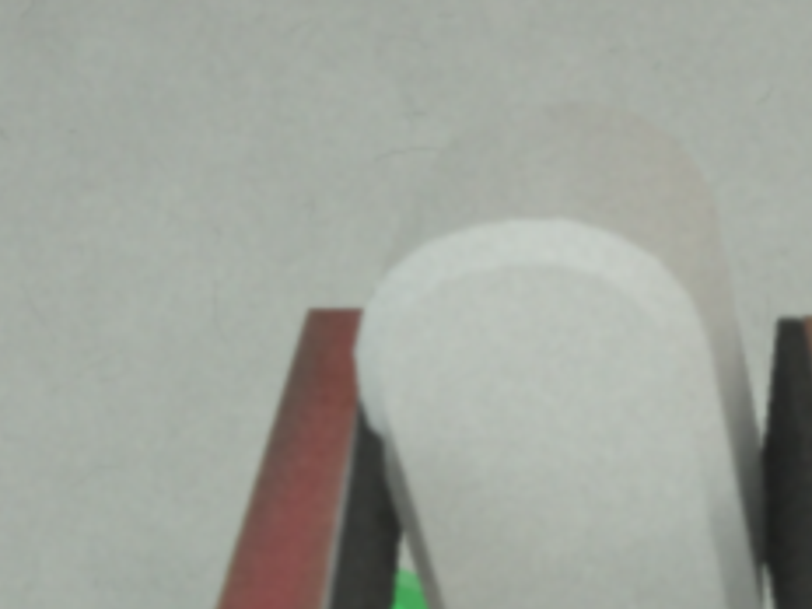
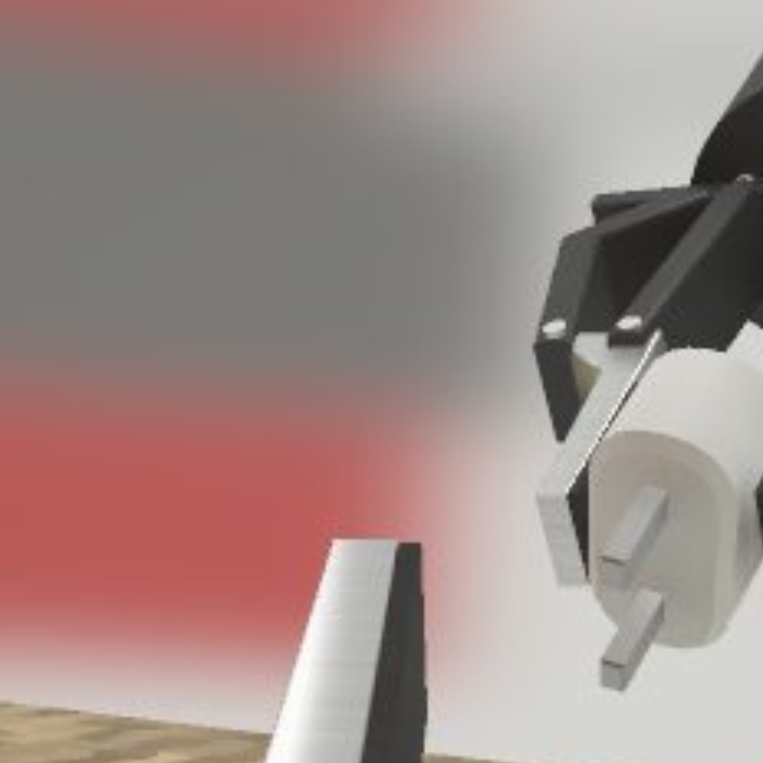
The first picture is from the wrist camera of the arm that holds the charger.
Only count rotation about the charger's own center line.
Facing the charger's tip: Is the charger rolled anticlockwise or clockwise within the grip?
clockwise

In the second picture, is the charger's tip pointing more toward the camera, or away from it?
toward
